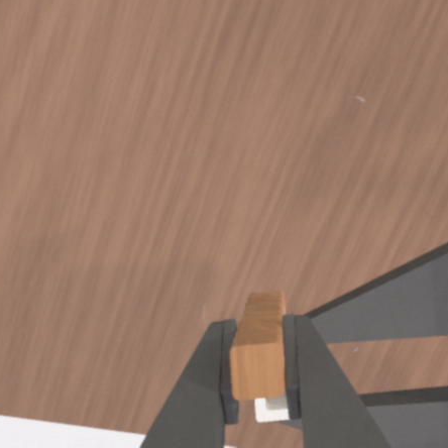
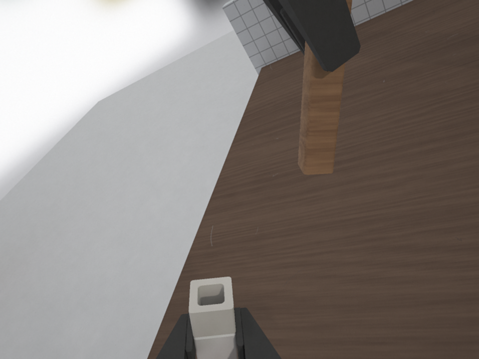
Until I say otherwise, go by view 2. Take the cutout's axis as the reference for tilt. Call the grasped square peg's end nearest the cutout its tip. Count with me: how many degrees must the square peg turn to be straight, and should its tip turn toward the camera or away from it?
2 degrees, away from the camera.
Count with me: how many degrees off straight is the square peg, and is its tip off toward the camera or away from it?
2 degrees, toward the camera.
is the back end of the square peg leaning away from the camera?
yes
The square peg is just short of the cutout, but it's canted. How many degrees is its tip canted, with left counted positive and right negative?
+2°
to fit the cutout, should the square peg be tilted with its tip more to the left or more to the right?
right
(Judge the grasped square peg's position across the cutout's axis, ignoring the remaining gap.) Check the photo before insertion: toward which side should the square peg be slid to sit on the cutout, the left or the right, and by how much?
The left, 30 mm
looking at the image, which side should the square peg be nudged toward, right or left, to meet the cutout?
left
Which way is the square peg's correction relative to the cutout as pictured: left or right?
Left
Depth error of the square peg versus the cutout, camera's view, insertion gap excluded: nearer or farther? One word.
farther
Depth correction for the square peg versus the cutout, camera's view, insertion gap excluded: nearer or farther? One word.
nearer
